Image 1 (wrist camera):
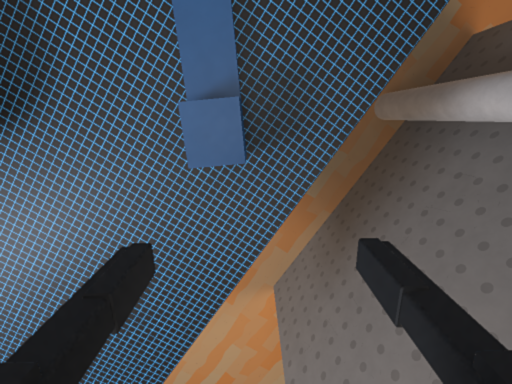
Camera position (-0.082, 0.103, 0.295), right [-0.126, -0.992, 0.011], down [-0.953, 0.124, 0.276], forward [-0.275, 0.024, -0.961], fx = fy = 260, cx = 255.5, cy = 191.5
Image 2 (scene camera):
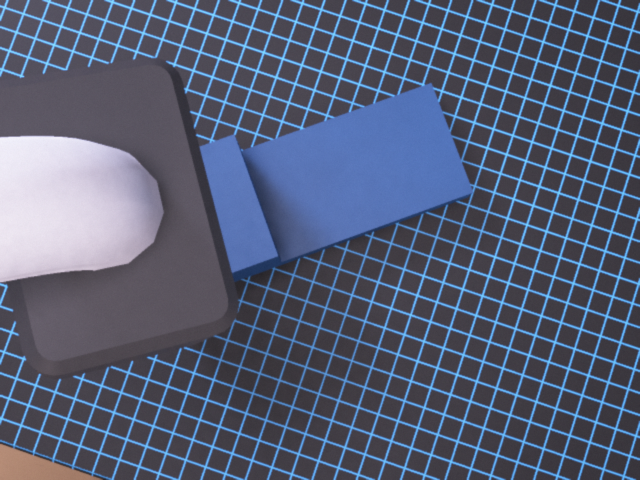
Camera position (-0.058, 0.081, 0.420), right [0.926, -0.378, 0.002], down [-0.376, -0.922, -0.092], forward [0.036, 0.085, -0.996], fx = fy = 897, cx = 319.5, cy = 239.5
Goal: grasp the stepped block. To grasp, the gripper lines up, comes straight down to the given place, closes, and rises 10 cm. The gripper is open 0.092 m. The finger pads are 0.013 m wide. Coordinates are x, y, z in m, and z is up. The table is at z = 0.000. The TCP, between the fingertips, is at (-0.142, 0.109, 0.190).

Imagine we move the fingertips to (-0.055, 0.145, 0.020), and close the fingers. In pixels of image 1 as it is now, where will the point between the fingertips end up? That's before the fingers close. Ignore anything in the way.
(206, 94)

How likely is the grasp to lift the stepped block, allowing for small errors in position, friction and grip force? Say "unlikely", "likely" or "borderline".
borderline

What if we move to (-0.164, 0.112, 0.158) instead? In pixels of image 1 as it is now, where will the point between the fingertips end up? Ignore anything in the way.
(254, 261)

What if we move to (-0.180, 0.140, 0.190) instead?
(203, 330)

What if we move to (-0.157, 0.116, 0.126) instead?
(248, 229)

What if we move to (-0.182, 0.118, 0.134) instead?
(250, 266)
